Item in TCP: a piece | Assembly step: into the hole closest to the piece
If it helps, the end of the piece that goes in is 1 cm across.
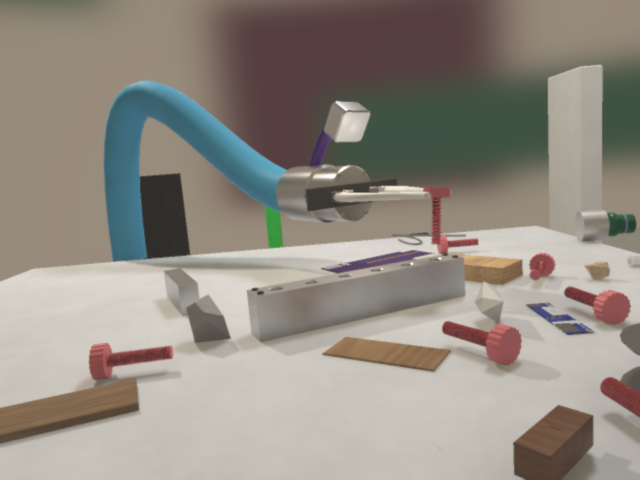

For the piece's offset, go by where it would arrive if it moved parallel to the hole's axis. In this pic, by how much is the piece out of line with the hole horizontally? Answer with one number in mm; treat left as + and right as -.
-2 mm
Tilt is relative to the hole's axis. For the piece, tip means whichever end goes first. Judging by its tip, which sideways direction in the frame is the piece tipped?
Left
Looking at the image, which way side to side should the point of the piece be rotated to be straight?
Right
